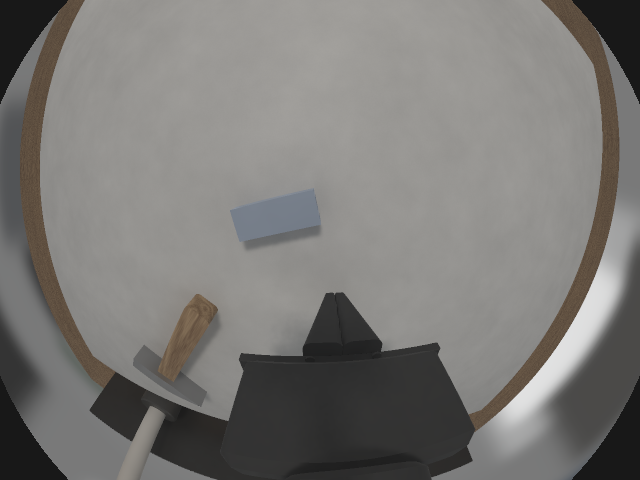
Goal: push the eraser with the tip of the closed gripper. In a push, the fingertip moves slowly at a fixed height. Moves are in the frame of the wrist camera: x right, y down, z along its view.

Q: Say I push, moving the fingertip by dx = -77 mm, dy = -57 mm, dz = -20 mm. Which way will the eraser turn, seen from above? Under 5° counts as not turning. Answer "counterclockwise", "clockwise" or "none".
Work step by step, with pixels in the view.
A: The push goes from [334, 297] to [230, 225].
In the view, it goes mostly left.
The center of mass is at [275, 214].
The push's line passes below the center of mass.
Pushing left, below the center of mass, turns it clockwise.
Answer: clockwise

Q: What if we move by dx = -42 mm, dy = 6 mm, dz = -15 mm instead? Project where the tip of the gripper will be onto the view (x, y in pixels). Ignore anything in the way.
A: [279, 309]

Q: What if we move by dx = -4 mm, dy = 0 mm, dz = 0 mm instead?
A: [329, 298]
